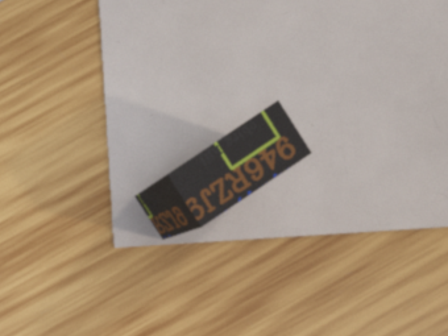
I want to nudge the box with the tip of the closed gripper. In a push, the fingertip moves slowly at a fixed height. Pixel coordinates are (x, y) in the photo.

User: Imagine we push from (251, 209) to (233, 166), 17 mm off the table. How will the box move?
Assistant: It slides, and turns counterclockwise by about 15° (seen from above).
